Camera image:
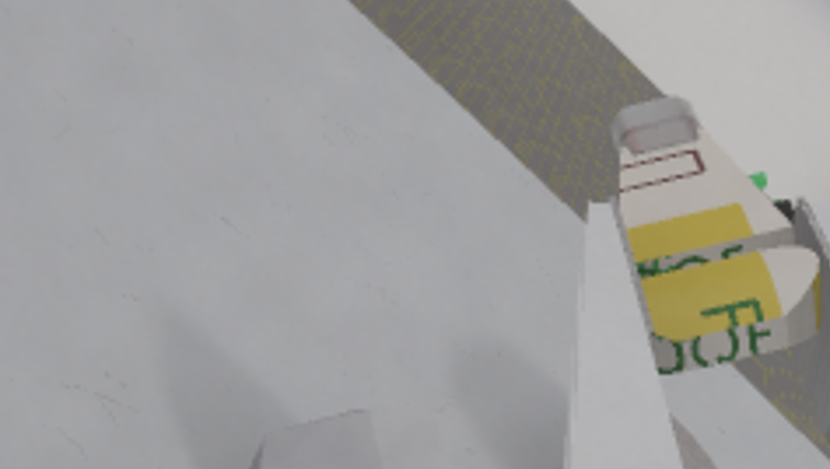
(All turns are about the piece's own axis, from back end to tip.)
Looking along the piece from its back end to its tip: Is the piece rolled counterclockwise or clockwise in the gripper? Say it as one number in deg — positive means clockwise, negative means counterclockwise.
-16
